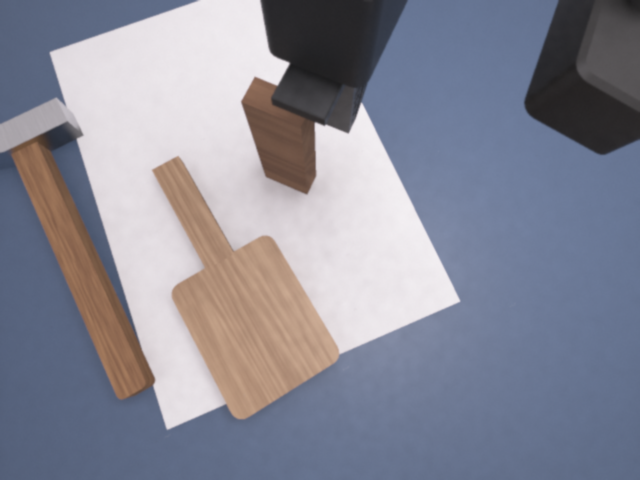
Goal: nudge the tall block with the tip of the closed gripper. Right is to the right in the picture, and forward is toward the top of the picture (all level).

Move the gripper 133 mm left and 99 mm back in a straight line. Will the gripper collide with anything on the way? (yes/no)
yes
